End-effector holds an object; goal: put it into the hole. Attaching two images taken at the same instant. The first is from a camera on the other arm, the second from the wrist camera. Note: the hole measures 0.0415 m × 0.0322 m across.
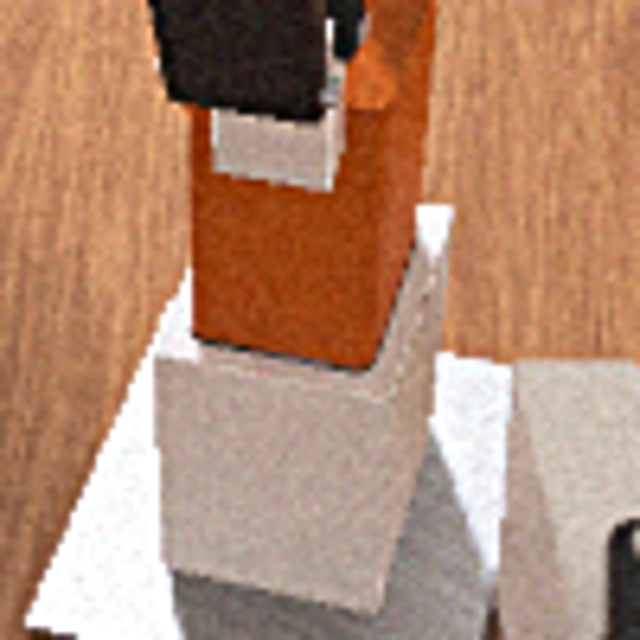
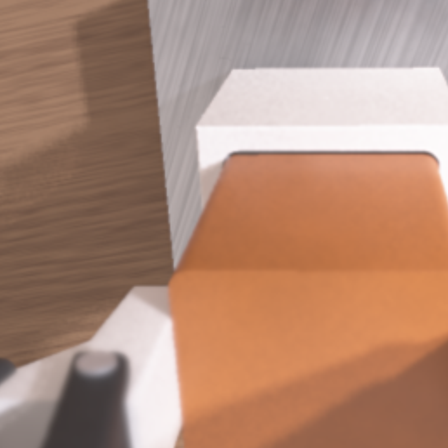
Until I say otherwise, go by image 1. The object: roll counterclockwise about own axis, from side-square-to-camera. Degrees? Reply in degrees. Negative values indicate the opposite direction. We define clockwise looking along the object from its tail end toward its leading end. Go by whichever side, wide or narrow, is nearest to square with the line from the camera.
-13
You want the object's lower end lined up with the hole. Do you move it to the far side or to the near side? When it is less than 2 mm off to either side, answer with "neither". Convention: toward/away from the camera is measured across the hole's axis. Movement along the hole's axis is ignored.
neither
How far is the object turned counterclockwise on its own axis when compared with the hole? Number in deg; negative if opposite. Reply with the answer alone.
0
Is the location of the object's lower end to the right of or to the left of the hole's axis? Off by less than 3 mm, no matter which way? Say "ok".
ok
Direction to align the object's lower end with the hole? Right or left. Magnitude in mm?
0 mm
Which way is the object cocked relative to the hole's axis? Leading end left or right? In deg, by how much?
0°
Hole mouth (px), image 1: (308, 278)
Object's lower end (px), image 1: (308, 273)
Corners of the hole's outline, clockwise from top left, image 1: (250, 189), (424, 219), (371, 377), (184, 341)
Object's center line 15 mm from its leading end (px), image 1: (310, 206)
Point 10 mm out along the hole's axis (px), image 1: (309, 234)
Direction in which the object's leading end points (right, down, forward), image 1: [0.02, 0.71, 0.71]
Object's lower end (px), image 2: (330, 232)
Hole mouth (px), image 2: (330, 230)
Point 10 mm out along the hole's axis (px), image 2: (329, 250)
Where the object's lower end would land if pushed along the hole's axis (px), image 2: (330, 230)
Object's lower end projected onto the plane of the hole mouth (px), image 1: (308, 278)
